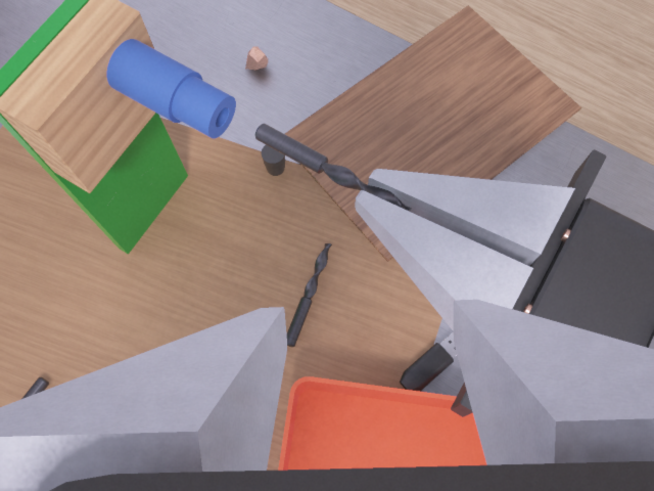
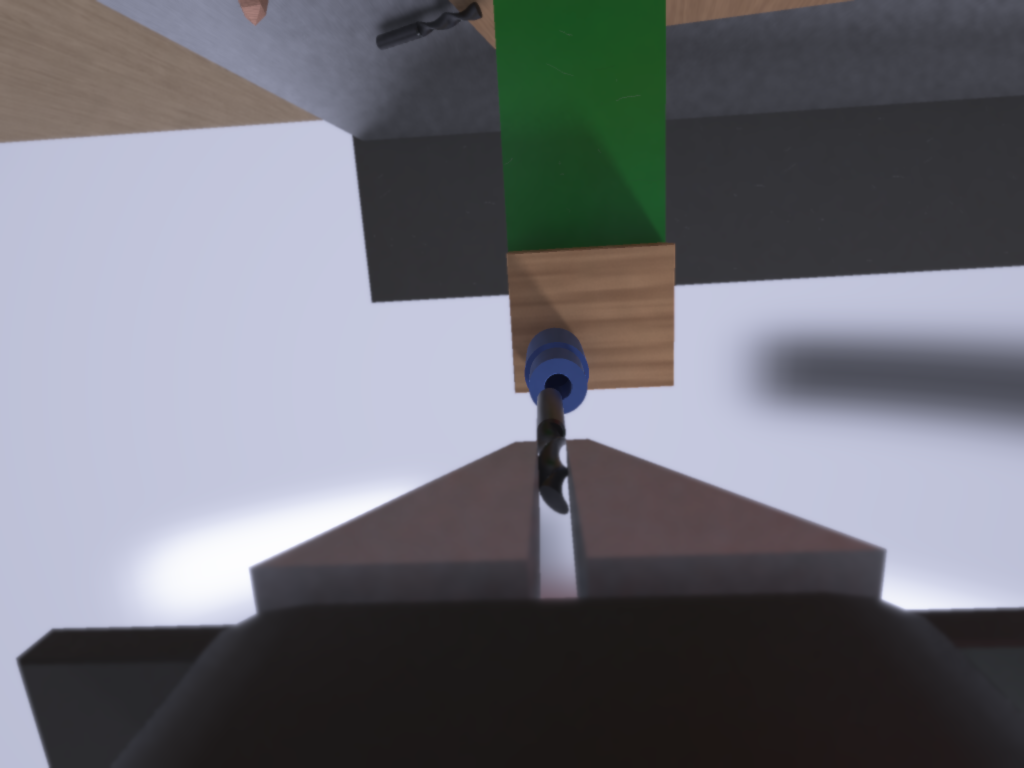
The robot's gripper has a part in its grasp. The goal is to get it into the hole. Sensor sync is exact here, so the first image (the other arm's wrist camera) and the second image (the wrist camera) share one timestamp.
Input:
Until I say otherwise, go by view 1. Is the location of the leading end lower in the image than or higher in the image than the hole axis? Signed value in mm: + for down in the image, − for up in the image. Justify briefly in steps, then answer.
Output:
Leading end at (259, 130), hole at (222, 117)
Gap along the axis ≈ 16.8 mm
Pushed straight in, it lands at (226, 113)
Its miss has a component of 6.0 px up in the image
Scale that way ≈ 2.33 px/mm
Offset = 6.0 / 2.33 = 2.6 mm
Answer: -2.6

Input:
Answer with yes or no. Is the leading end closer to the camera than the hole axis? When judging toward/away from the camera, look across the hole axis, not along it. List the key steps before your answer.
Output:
View 1: leading end at (259, 130), hole at (222, 117)
View 2: leading end at (549, 399), hole at (558, 386)
Let g be the gap along the axis, d the offset away from view 1's camera, and s the offset downward in view 1
s ≈ -2.6 mm
In view 1 it looks 16.0 mm out along the axis: 0.91 g + 0.42 d = 16.0
In view 2 it looks 3.6 mm out along the axis: 0.25 g - 0.91 d - 0.33 s = 3.6
Solving: g = 16.8 mm, d = 1.6 mm
Answer: no
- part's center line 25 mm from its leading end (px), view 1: (308, 157)
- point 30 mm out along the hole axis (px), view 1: (281, 149)
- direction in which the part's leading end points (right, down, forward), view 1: [-0.85, -0.49, 0.19]
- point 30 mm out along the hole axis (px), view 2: (560, 412)
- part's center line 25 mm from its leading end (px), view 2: (550, 424)
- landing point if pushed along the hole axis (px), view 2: (549, 385)
